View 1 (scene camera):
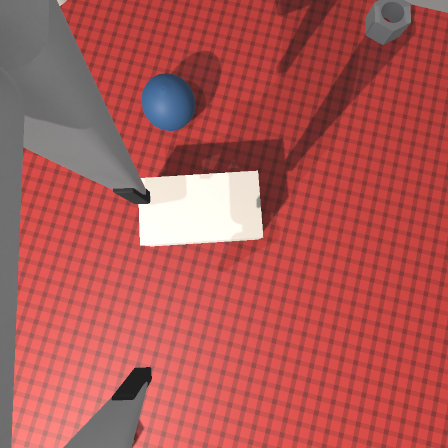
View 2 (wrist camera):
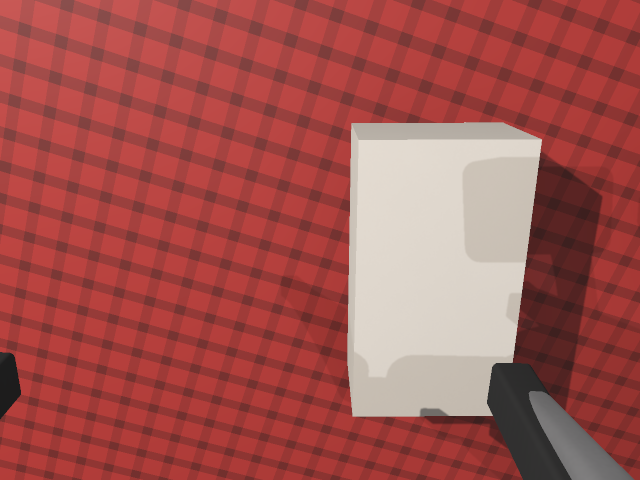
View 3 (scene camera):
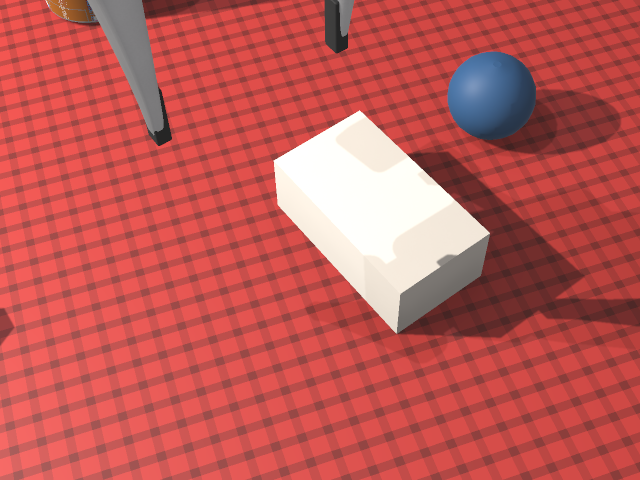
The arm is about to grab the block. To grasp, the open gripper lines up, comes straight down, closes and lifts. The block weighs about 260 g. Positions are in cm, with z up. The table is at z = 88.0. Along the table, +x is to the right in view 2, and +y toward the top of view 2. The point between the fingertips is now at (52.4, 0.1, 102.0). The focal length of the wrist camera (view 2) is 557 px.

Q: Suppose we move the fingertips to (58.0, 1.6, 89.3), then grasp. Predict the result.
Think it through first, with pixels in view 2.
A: Open fingertips: (315, 160) and (539, 166)
Their height above the table: 1.3 cm
Way in: clear.
The fingers overlap it by 2.9 cm from their tips.
Width at the pads: 6.1 cm
Once gripped, the pads press on it head-on.
Weight: about 260 g
Center of mass: (428, 268), 4.2 cm horizontally from the middle of where it's gripped
The pads can hold that.
Answer: It's held firmly, and lifts cleanly.
